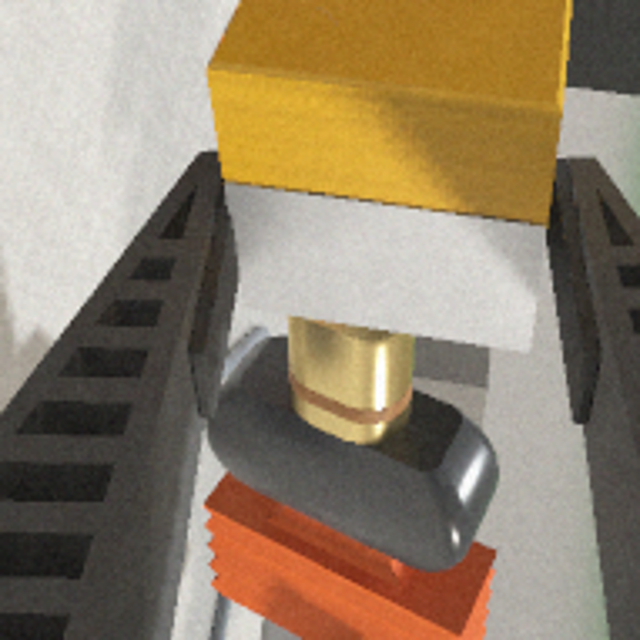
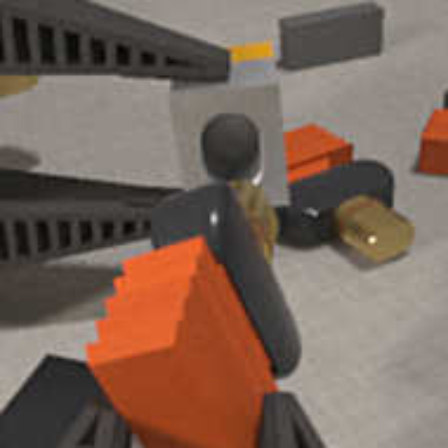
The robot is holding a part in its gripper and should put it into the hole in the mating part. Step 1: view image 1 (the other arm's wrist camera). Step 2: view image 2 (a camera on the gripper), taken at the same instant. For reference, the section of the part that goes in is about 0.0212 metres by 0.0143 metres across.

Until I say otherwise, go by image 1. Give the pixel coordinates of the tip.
(351, 299)

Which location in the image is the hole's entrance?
(404, 237)

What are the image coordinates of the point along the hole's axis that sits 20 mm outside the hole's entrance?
(403, 322)

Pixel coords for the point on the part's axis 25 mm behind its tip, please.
(349, 406)

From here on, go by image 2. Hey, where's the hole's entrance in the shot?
(231, 153)

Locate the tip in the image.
(247, 212)

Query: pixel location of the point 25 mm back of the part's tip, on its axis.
(236, 262)

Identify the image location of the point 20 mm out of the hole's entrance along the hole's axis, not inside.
(232, 183)

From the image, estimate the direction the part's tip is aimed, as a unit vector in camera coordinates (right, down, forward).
[0.17, -0.57, 0.80]

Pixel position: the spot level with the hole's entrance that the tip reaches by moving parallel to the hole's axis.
(244, 179)

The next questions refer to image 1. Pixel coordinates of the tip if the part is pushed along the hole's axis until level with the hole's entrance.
(347, 212)

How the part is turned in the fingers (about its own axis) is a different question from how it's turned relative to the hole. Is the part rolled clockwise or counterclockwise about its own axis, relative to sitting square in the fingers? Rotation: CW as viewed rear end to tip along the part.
Counterclockwise

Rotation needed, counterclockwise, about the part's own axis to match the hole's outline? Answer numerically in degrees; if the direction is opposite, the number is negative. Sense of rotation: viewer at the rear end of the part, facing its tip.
-16

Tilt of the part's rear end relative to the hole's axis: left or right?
Left

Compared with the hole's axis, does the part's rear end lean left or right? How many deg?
Left, 2°

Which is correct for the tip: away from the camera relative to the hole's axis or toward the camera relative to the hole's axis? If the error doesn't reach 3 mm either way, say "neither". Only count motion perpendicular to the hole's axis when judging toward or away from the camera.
Away

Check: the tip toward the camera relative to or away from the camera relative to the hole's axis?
Away

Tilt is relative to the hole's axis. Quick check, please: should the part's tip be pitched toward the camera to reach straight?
Yes
